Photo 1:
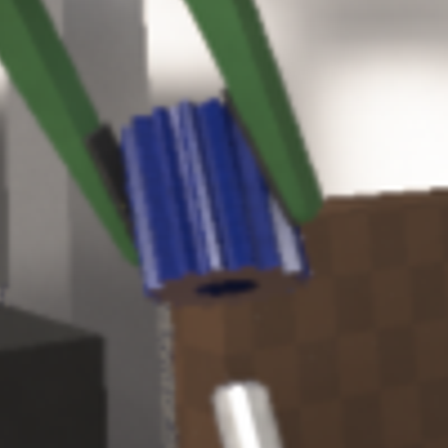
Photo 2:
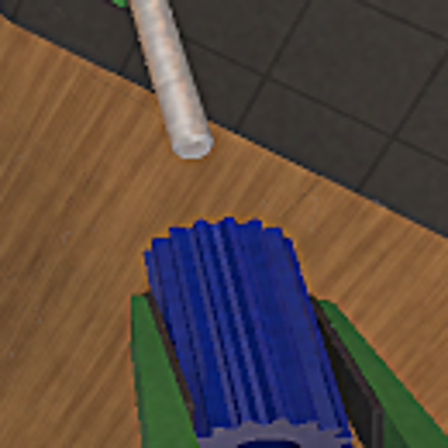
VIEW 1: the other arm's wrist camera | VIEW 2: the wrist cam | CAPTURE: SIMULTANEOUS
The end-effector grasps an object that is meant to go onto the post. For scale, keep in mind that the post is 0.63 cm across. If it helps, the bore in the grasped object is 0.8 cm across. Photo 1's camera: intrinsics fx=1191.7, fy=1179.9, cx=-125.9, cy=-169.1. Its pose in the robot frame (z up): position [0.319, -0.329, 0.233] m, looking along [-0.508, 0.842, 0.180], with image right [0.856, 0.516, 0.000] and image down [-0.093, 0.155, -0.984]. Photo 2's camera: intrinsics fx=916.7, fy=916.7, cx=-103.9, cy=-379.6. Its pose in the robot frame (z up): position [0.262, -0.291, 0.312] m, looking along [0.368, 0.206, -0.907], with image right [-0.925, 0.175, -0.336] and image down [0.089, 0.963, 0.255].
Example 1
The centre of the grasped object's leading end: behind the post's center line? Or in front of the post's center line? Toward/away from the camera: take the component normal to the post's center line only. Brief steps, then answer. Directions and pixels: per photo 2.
Photo 2: leading end at [217, 252], post at [194, 150]
Photo 1: leading end at [227, 288], post at [237, 387]
Let g be the gap along the axis, d the offset away from photo 2's camera, and s the offset to the right in photo 2
s ≈ -1.1 mm
In photo 2 it looks 12.3 mm out along the axis: 0.9 g + 0.43 d = 12.3
In photo 1 it looks 11.3 mm out along the axis: 0.98 g - 0.18 d - 0.03 s = 11.3
Solving: g = 12.1 mm, d = 3.3 mm
So: Behind
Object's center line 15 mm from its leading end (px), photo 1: [204, 171]
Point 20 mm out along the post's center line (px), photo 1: [196, 220]
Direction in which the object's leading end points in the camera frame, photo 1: [0.03, 0.82, -0.58]
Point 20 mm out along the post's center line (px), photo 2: [242, 308]
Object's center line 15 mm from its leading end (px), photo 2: [250, 386]
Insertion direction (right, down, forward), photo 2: [-0.04, -0.54, 0.84]
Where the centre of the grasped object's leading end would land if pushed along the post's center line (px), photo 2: [190, 162]
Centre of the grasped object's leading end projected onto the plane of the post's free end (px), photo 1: [253, 390]

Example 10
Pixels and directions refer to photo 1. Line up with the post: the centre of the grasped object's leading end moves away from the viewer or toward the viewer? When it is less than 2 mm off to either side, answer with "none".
Toward

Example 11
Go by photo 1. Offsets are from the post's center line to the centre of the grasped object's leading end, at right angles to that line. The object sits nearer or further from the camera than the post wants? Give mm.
Further, 3.1 mm.
